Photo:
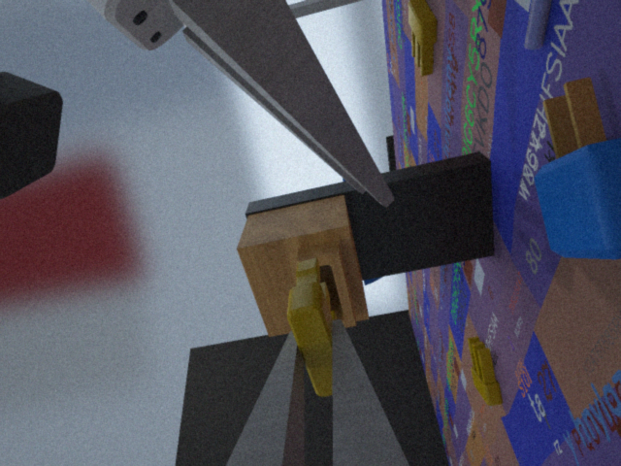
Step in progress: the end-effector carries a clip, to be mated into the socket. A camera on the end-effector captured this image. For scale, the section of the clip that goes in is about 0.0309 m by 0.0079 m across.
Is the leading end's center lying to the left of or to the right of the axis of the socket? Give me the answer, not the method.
Left

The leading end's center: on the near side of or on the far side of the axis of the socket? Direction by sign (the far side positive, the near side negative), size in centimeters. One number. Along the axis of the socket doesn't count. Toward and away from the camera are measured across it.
-1.87

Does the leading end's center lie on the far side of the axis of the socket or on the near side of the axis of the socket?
Near side

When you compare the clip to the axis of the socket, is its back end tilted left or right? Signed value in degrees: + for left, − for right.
-0.6

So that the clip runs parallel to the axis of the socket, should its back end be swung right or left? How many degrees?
Left, 0.6°

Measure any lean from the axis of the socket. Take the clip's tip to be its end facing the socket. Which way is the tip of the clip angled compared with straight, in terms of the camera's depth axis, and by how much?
Away from the camera, 4.2°

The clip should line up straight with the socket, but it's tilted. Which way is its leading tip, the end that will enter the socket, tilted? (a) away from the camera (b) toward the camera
a

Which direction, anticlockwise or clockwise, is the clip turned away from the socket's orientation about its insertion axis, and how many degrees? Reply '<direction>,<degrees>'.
anticlockwise,3.3

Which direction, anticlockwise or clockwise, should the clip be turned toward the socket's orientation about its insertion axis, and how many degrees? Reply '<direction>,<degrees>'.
clockwise,3.3

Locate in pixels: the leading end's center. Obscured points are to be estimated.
(317, 290)

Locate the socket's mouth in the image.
(328, 295)

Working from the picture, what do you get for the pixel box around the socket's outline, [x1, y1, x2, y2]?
[310, 264, 344, 323]

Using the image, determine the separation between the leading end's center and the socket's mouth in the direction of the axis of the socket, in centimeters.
2.26 cm

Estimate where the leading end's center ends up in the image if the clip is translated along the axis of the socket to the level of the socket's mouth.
(317, 260)
